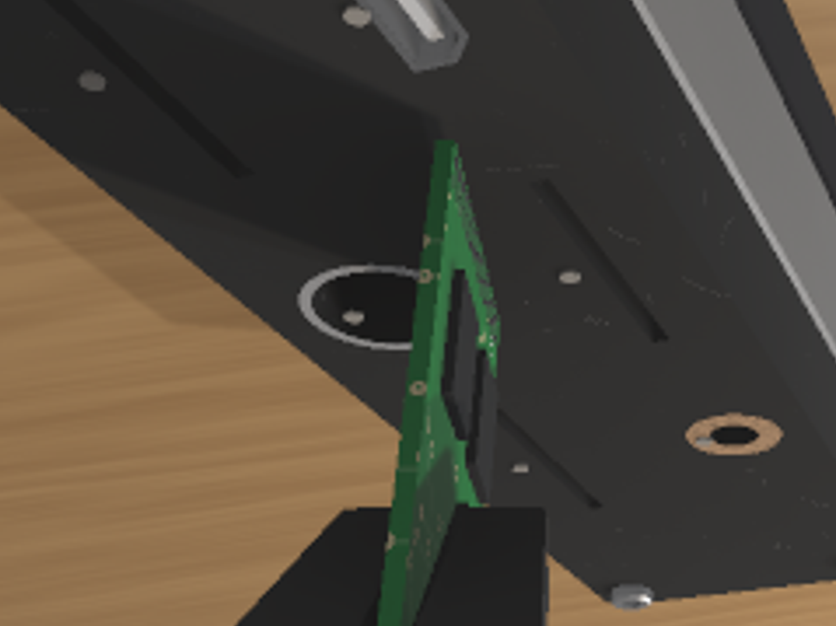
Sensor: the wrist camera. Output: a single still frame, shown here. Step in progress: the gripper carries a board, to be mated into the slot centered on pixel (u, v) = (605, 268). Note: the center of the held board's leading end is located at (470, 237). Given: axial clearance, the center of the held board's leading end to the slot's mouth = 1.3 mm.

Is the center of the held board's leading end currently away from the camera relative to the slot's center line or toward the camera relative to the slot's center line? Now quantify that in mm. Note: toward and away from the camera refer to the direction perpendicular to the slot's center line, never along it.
Toward, 6.1 mm

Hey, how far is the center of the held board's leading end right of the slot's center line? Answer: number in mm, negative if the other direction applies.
-13.1

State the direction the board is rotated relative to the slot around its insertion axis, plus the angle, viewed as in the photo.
clockwise, 19°

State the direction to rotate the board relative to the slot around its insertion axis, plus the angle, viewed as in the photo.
counterclockwise, 19°

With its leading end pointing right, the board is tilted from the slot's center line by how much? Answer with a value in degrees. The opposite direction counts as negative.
0

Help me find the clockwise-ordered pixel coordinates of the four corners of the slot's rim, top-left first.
(528, 183), (548, 178), (670, 339), (652, 342)

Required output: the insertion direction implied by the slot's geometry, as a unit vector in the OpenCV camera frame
[0.00, -0.83, 0.56]

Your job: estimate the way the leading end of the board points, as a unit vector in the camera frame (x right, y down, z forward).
[0.00, -0.83, 0.56]

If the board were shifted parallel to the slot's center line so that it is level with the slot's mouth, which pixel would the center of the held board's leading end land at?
(472, 226)

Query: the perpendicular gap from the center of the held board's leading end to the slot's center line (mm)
14.4 mm
